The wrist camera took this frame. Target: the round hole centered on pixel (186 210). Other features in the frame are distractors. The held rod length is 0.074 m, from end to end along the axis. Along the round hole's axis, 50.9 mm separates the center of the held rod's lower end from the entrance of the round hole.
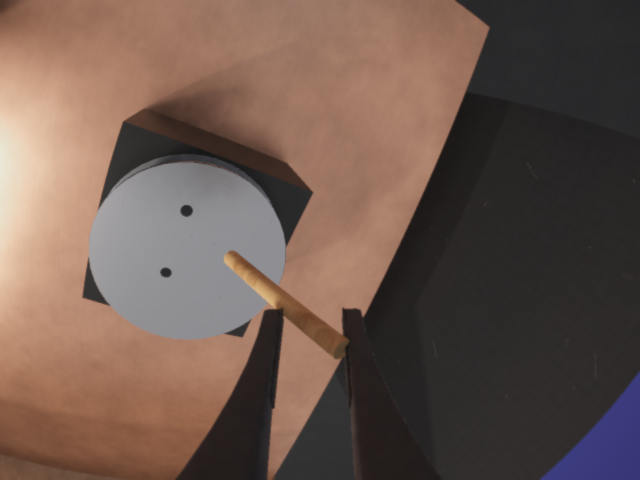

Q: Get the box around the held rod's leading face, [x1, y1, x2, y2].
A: [223, 250, 238, 265]
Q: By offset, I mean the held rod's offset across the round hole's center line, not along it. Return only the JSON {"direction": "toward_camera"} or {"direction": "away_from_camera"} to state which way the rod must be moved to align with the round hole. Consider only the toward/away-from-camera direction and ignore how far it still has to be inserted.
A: {"direction": "toward_camera"}
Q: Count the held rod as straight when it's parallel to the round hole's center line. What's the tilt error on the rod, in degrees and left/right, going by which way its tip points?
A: 21° left
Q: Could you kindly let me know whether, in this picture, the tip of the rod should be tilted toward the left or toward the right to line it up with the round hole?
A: The tip should be tilted toward the right.
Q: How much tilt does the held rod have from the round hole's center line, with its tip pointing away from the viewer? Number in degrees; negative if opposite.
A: 4
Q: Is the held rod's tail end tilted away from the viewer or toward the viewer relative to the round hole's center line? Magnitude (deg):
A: 4° toward
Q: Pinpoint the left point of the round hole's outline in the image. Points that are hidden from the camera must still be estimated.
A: (180, 211)
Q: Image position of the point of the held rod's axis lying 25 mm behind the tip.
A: (258, 281)
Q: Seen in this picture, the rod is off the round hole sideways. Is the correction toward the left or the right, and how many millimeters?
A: Toward the left, 21.5 mm
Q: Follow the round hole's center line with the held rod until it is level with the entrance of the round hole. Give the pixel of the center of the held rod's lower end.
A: (223, 214)
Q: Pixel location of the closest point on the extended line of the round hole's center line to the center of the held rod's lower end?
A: (183, 254)
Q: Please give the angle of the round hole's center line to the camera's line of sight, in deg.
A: 22
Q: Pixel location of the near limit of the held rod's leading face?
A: (230, 250)
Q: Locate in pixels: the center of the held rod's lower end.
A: (231, 257)
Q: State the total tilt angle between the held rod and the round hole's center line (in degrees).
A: 21
